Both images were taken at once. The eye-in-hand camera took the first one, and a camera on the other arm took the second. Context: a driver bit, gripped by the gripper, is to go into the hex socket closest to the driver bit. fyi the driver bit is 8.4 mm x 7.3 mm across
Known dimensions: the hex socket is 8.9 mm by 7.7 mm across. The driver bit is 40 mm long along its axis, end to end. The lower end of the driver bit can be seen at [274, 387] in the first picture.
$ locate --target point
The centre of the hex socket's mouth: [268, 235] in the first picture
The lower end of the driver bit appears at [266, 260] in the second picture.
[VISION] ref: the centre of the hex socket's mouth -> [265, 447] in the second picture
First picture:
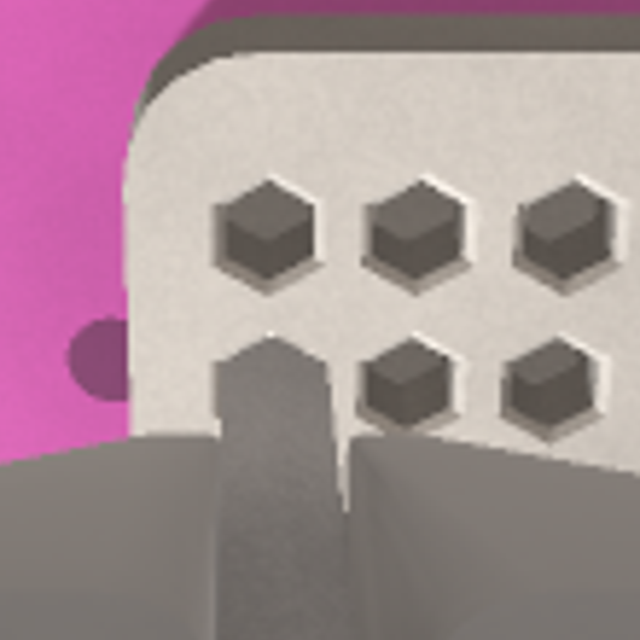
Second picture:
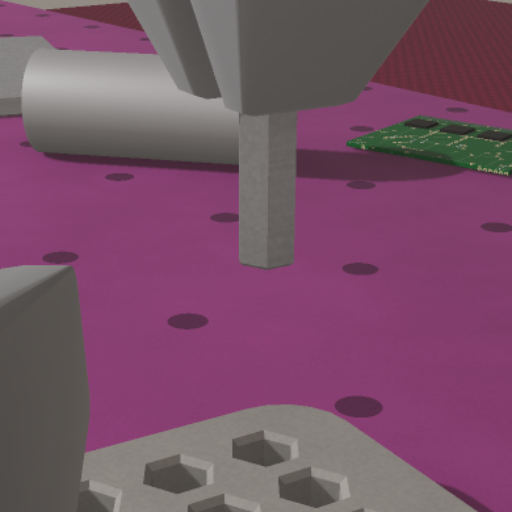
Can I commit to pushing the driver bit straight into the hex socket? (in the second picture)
Yes. It's lined up and straight, so push it straight in.
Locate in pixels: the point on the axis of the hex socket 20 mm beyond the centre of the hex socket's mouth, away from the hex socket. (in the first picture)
[272, 333]
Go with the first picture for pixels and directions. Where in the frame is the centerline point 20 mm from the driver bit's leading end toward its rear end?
[281, 533]
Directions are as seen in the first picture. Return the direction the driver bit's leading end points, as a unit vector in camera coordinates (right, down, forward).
[0.00, -0.53, 0.85]
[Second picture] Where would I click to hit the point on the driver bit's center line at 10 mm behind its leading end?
[266, 188]
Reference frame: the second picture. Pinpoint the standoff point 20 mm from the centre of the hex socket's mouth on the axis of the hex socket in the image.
[266, 321]
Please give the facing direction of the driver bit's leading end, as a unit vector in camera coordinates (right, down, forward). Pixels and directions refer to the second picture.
[-0.02, 0.91, 0.42]
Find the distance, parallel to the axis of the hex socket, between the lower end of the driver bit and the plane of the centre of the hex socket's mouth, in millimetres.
29 mm
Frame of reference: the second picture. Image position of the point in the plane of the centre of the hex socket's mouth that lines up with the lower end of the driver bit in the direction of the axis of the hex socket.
[264, 448]
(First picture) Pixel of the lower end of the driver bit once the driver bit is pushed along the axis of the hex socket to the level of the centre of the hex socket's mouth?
[268, 237]
